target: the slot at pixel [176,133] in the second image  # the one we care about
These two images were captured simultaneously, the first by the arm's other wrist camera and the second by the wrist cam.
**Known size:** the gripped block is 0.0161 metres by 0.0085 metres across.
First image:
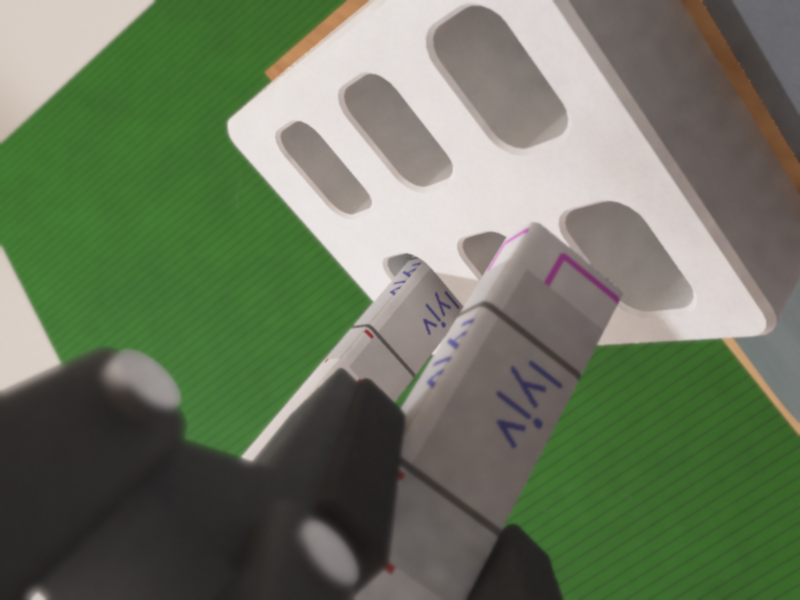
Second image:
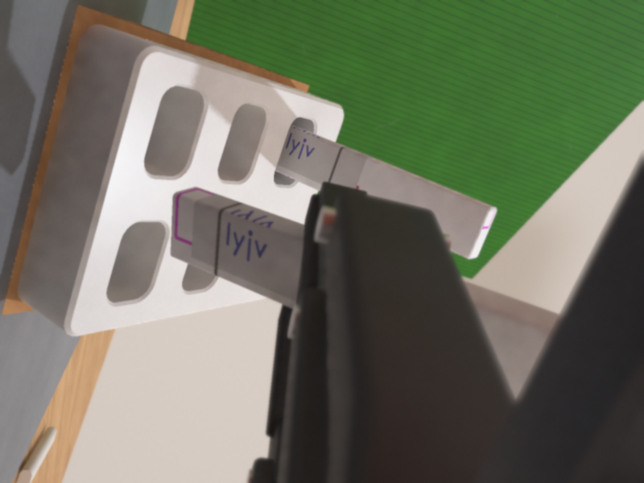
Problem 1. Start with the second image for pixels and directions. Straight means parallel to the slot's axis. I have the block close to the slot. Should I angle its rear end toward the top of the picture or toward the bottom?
Bottom
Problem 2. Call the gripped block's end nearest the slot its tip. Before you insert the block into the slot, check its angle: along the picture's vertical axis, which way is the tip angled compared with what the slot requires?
Down
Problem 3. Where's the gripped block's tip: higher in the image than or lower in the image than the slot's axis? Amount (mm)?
Lower, 18.5 mm
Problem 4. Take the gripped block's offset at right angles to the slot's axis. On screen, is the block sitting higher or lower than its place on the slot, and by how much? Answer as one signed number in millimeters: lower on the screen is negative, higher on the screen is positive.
-18.5 mm
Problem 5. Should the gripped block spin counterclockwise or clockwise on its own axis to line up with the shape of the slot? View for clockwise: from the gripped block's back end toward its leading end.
Clockwise
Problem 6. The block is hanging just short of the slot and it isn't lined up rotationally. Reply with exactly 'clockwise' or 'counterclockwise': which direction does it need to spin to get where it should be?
clockwise
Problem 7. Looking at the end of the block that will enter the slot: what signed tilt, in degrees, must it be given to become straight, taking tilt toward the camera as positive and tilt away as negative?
2°
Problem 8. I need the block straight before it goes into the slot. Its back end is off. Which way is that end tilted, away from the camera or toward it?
Toward the camera.
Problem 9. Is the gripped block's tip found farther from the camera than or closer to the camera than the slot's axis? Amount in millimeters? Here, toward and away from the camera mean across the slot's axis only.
Closer, 7.4 mm
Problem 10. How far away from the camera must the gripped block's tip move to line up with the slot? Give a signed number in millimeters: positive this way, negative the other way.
7.4
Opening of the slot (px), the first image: [625, 262]
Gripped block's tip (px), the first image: [564, 264]
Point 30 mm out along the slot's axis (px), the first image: [535, 397]
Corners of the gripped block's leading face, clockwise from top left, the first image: [508, 238], [536, 220], [623, 291], [590, 304]
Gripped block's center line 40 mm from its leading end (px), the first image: [418, 521]
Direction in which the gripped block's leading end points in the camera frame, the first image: [0.51, -0.76, 0.40]
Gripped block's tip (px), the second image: [183, 221]
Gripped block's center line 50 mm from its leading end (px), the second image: [369, 293]
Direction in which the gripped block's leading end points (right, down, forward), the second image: [-0.84, -0.30, 0.46]
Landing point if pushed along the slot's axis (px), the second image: [125, 189]
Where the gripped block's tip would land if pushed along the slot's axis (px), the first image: [630, 172]
